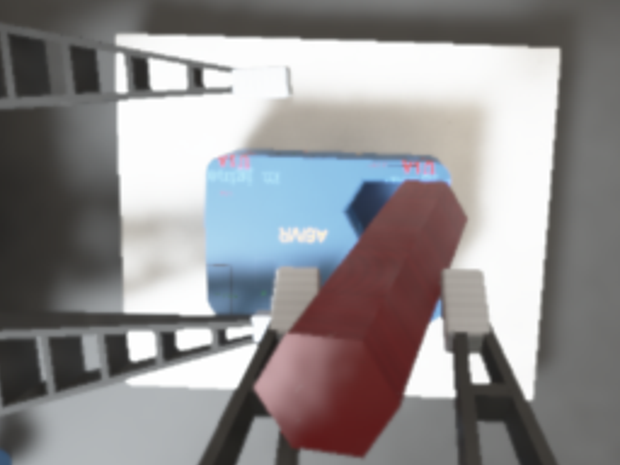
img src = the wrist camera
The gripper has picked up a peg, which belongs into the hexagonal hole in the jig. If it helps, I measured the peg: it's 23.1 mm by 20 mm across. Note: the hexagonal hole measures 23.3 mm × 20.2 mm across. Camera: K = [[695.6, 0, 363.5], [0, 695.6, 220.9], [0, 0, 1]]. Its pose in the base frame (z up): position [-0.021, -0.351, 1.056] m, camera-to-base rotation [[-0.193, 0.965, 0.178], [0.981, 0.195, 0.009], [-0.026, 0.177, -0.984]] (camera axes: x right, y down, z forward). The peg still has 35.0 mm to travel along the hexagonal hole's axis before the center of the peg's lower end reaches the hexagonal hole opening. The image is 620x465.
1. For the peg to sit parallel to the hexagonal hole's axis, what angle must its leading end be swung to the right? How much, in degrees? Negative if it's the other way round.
-12.8

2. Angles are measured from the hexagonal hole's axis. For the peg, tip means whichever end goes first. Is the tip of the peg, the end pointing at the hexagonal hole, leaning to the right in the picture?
Yes

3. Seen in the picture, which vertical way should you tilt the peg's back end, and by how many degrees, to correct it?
Up, 7.9°

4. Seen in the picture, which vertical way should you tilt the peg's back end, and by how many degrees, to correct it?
Up, 7.9°

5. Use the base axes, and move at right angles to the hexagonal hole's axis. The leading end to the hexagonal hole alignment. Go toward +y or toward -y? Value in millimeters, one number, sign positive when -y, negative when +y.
+10.7

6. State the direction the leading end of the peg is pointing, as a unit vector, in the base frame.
[-0.18, 0.19, -0.97]

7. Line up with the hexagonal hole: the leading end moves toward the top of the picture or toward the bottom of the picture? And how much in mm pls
4.9 mm down

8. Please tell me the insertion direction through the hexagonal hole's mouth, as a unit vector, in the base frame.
[0.00, 0.00, -1.00]

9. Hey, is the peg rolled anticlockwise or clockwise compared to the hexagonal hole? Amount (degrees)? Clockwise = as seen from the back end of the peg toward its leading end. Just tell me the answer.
1.5° anticlockwise

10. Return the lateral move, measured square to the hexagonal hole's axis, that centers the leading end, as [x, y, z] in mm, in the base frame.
[7.1, -10.7, 0.0]

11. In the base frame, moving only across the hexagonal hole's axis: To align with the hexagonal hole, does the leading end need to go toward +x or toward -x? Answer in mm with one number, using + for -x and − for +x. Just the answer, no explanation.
-7.1
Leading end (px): (425, 215)
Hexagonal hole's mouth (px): (381, 212)
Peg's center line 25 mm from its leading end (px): (408, 247)
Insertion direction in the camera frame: [0.03, -0.18, 0.98]
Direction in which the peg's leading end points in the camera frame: [0.25, -0.31, 0.92]
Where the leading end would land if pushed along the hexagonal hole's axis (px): (418, 197)
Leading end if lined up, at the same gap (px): (381, 233)
